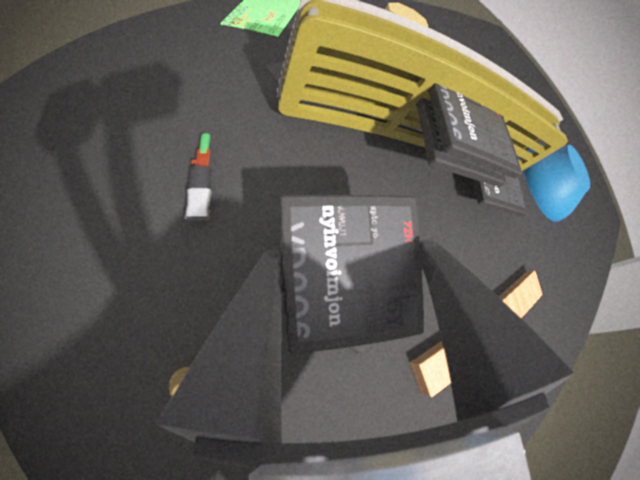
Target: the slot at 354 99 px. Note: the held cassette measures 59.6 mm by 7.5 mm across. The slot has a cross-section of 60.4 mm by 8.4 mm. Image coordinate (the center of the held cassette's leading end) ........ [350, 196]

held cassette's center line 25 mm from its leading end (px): [355, 256]
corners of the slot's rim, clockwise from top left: [305, 83], [403, 108], [396, 116], [301, 93]
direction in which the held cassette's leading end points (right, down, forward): [-0.06, -0.99, 0.09]
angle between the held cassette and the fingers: 44 degrees
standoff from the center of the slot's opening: 69.2 mm
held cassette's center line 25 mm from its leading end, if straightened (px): [351, 254]
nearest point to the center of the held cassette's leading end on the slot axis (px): [359, 208]

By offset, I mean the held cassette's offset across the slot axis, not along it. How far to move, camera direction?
12.7 mm away from the camera.

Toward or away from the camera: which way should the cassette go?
Away from the camera

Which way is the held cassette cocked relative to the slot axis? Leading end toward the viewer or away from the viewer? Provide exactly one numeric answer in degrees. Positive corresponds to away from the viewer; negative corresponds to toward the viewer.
-12

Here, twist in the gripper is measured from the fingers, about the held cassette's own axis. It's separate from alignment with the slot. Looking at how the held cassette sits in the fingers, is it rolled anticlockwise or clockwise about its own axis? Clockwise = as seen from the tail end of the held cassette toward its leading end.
clockwise

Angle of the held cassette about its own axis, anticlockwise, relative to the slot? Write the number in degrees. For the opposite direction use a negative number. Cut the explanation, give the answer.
4

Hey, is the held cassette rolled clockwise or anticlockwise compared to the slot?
anticlockwise
